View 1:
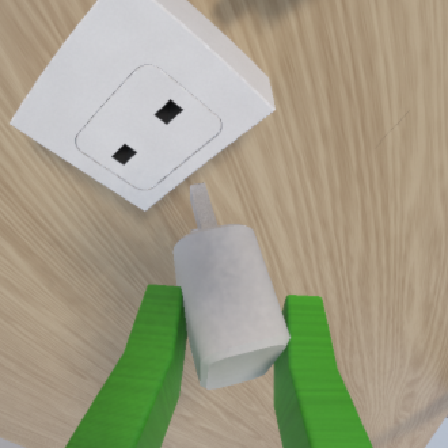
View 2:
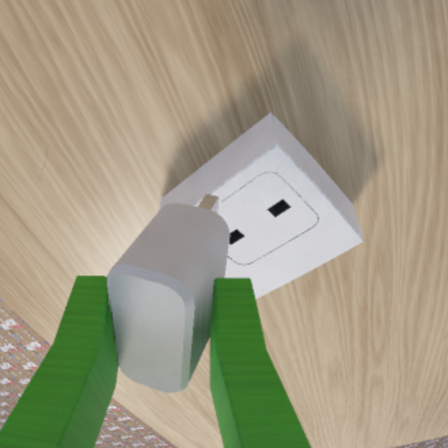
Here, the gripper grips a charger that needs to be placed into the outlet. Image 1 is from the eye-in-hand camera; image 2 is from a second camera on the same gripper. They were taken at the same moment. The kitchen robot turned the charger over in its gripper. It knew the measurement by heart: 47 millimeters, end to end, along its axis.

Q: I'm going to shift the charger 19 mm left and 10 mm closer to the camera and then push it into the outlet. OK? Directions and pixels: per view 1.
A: No. Swing the charger's rear end 16 degrees left and 8 degrees closer to the camera, pivoting on its leading end. Turn it 44 degrees clockwise, as seen from its rear end. Then make that move, and push it straight in.
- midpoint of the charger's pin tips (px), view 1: (196, 213)
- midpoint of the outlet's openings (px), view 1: (145, 134)
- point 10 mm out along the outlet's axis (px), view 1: (140, 153)
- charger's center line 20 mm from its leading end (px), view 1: (213, 273)
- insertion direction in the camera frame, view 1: [-0.01, -0.77, 0.64]
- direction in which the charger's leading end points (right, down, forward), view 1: [-0.26, -0.85, 0.47]
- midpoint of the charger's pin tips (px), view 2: (210, 234)
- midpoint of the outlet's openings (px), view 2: (255, 223)
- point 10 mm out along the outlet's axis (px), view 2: (256, 242)
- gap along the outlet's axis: 21 mm
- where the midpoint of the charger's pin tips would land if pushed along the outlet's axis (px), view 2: (212, 192)
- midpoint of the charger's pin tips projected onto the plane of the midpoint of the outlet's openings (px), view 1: (199, 167)
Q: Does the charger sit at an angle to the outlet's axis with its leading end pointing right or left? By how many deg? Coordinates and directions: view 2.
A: 14 degrees right
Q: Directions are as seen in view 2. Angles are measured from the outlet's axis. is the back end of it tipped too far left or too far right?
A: left
